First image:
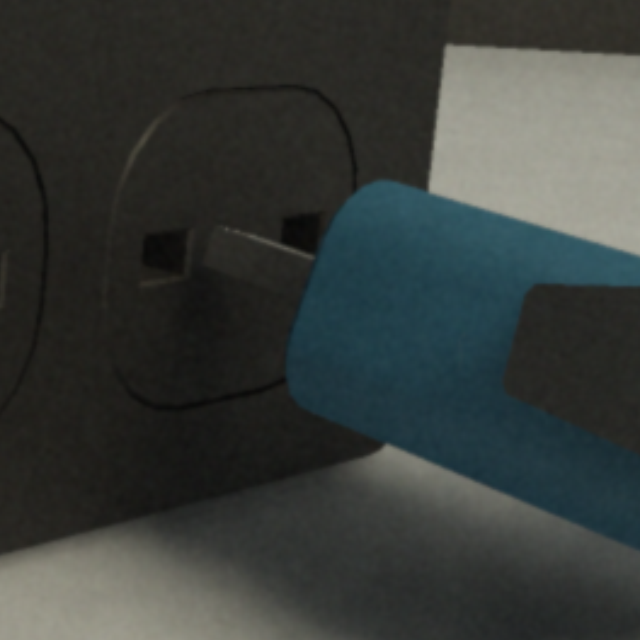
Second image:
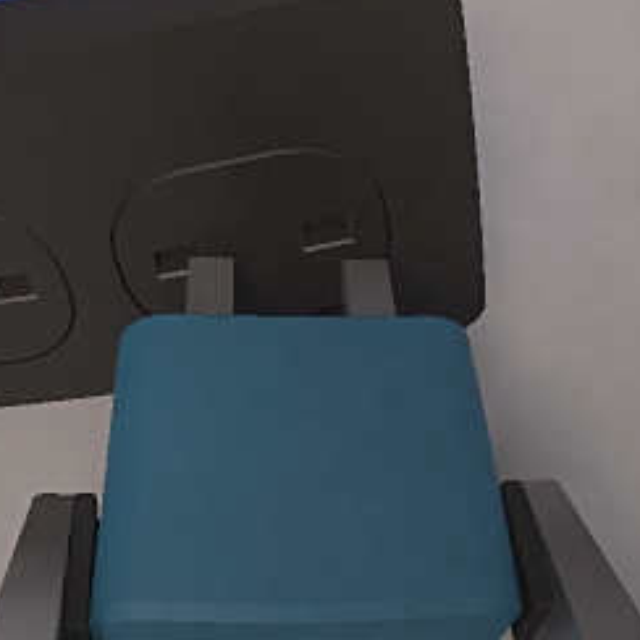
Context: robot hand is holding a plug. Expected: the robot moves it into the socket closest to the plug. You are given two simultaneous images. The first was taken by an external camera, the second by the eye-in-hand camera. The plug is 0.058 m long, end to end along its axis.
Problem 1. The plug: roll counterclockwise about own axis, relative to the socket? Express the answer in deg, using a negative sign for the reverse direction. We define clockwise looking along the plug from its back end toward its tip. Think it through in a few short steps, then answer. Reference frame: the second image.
Across its tip, its midline runs from (188, 263) to (384, 266)
Matched to the socket, that would run from (191, 279) to (384, 250)
So it's rolled about 14° clockwise
Answer: -14

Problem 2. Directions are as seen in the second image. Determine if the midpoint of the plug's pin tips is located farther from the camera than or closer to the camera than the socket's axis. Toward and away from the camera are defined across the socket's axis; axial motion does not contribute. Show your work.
The second image: tip at (287, 266), socket at (252, 248)
The first image: tip at (290, 266), socket at (237, 247)
Let g be the gap along the axis, d the offset away from the second image's camera, and s the offset to the right in the second image
s ≈ 4.7 mm
In the second image it looks 3.1 mm out along the axis: 0.64 g + 0.76 d - 0.02 s = 3.1
In the first image it looks 0.8 mm across the axis (down is positive): 0.99 d - 0.13 s = 0.8
Solving: g = 3.3 mm, d = 1.4 mm
Answer: Farther

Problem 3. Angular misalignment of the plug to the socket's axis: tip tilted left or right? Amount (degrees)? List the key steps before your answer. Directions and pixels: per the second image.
Tip at (287, 266)
50 mm back along its center line: (302, 587)
If it were straight, that would be at (324, 566)
The difference has a component of 23.2 px left
At about 9.37 px/mm, that's 23.2 / 9.37 = 2.5 mm
Its back end leans asin(2.5 / 50) = 3° that way, so its tip points right
Answer: 3° right
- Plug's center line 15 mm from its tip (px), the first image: (412, 310)
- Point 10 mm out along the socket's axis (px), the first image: (320, 265)
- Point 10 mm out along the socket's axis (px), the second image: (256, 294)
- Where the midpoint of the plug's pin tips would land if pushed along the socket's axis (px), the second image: (285, 251)
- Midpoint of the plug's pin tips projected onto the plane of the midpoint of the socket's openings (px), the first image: (263, 260)
